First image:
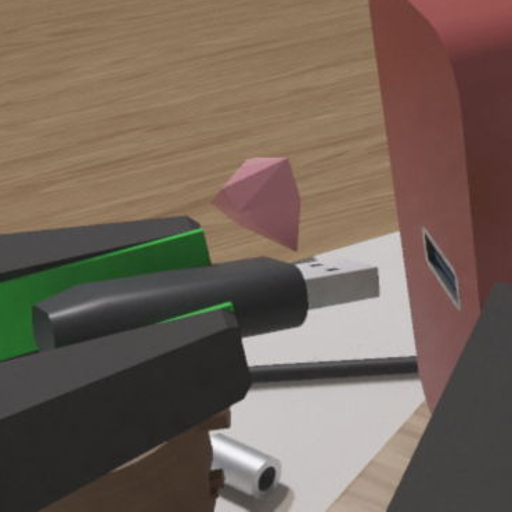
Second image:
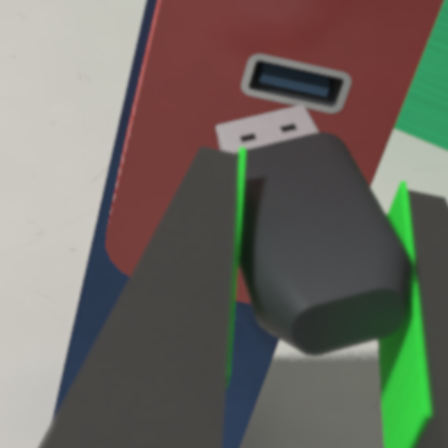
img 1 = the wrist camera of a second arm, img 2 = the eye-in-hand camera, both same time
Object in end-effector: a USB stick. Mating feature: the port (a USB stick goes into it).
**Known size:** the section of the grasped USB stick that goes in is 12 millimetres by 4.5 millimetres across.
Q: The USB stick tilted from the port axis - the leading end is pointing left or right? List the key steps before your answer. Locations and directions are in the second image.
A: Leading end at [262, 129]
30 mm back along its center line: [315, 248]
If it were straight, that would be at [253, 297]
The difference has a component of 60.2 px right
At about 9.14 px/mm, that's 60.2 / 9.14 = 6.6 mm
Its back end leans asin(6.6 / 30) = 13° that way, so its leading end points left
Final answer: Left
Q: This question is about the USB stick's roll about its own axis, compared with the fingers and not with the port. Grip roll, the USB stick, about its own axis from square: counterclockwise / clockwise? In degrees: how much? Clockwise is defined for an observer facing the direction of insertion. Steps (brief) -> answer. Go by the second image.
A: Across its leading end, its midline runs from [218, 139] to [306, 118]
Square in the fingers, that would run from [218, 122] to [305, 135]
So it's rolled about 24° counterclockwise
Final answer: Counterclockwise, 24°
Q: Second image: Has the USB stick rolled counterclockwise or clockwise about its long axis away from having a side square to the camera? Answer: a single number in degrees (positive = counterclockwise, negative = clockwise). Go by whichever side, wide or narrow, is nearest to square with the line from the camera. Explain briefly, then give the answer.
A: Across its leading end, its midline runs from [218, 139] to [306, 118]
Square to the camera, that would run from [220, 148] to [304, 110]
So it's rolled about 12° clockwise
Final answer: -12
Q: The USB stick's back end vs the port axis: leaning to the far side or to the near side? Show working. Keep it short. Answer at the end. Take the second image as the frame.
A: Leading end at [262, 129]
30 mm back along its center line: [315, 248]
If it were straight, that would be at [253, 297]
The difference has a component of 41.6 px to the near side
At about 6.61 px/mm, that's 41.6 / 6.61 = 6.3 mm
Its back end leans asin(6.3 / 30) = 12° that way, so its leading end points to the far side
Final answer: Near side
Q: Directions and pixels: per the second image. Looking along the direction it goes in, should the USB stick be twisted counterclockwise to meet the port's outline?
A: No.
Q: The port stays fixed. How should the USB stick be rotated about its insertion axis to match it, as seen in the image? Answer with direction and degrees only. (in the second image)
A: clockwise 22 degrees
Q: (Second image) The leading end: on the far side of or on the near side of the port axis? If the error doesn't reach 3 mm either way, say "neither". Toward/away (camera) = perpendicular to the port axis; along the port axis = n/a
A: neither
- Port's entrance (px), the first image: [441, 267]
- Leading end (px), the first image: [360, 276]
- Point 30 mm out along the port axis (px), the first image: [237, 329]
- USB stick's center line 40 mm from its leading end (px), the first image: [74, 326]
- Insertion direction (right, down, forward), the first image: [0.90, -0.26, 0.34]
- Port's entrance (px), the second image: [296, 83]
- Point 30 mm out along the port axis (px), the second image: [294, 232]
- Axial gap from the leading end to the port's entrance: 11.1 mm
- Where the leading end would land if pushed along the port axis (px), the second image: [265, 79]
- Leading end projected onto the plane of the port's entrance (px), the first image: [431, 255]
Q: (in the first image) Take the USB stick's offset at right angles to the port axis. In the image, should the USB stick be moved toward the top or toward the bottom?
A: Bottom
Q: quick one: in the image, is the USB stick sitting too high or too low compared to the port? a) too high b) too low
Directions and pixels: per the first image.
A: a
